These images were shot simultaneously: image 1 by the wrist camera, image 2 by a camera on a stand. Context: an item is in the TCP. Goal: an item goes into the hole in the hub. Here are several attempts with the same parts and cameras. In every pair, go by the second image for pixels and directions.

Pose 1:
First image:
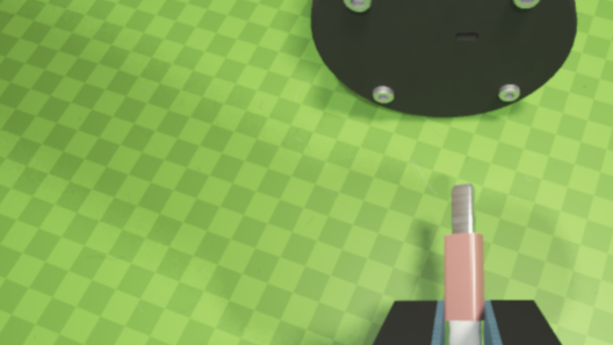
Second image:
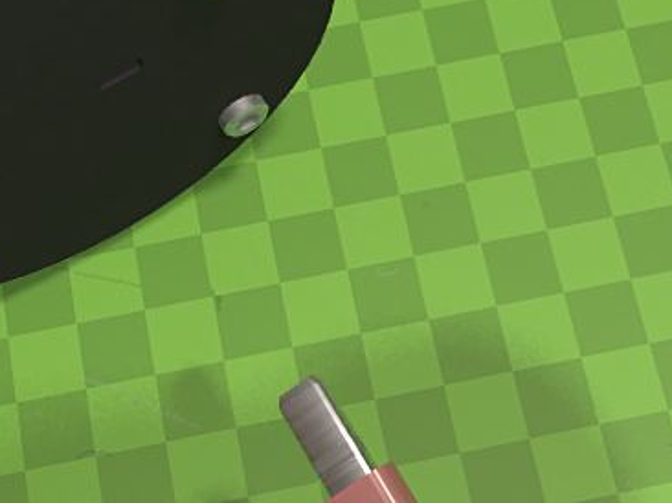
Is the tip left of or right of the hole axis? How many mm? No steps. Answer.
1.5 mm left

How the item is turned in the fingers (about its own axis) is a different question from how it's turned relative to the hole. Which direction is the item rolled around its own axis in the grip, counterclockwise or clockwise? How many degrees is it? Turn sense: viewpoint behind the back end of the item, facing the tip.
29.8° counterclockwise

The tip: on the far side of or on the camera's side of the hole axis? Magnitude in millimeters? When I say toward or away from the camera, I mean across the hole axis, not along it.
1.0 mm to the camera's side

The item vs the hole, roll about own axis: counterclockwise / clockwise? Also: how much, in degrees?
29.8° counterclockwise

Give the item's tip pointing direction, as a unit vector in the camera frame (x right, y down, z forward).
[-0.52, -0.82, 0.25]

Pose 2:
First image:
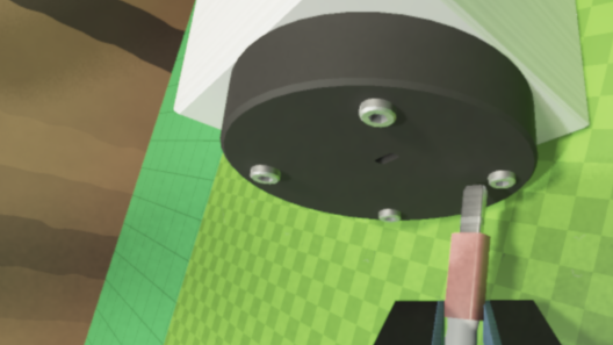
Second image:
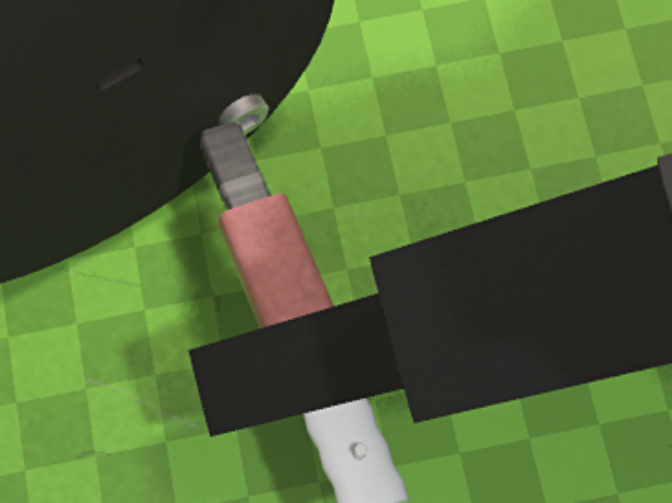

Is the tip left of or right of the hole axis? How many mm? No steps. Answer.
6.3 mm right

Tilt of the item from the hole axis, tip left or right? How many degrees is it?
8.9° right

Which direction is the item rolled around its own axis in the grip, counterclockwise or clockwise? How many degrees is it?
31.3° counterclockwise

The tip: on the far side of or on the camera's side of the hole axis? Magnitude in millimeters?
21.0 mm to the far side

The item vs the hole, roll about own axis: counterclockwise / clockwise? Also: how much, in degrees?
8.8° clockwise

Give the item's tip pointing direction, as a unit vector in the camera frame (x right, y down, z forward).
[-0.38, -0.82, 0.42]

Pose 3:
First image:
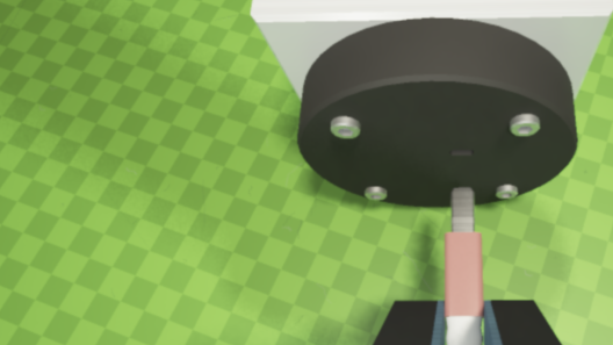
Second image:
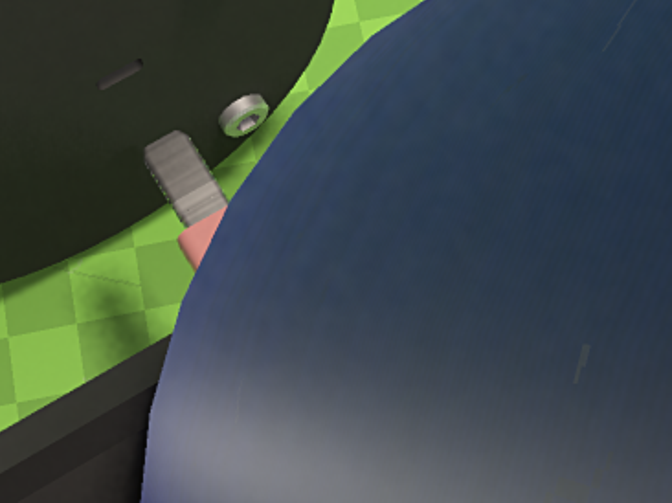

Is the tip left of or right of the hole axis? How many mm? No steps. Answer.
0.0 mm

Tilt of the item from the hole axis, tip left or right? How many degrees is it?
0.0°

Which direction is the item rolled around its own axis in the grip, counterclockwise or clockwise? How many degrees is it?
0.0°

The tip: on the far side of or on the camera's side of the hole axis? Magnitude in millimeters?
0.0 mm

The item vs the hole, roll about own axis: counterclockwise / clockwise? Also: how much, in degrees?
0.0°

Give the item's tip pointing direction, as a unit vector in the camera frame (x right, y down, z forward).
[-0.52, -0.75, 0.41]
